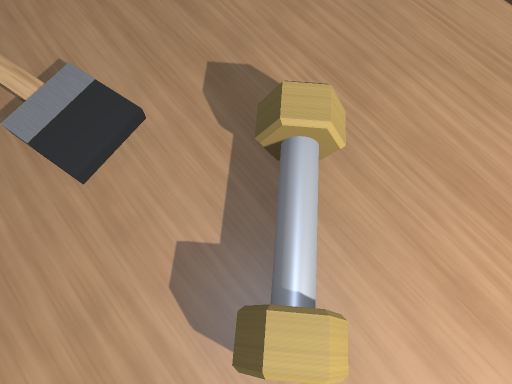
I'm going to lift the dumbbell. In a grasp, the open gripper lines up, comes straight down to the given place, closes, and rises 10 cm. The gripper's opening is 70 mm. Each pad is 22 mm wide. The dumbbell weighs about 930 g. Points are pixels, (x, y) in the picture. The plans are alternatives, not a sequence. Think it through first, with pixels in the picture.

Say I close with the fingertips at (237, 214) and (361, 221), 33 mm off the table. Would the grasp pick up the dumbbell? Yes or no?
Way in: clear.
The fingers overlap it by 4 mm from their tips.
They meet a corner or a slope.
That's too steep for friction to hold.
Answer: No

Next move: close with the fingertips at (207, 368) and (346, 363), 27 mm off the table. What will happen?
Way in: a finger hits the dumbbell at (345, 341).
Answer: A finger hits the dumbbell on the way in.

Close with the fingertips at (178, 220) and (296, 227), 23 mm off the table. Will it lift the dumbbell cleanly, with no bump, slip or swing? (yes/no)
Way in: a finger hits the dumbbell at (299, 202).
Answer: no
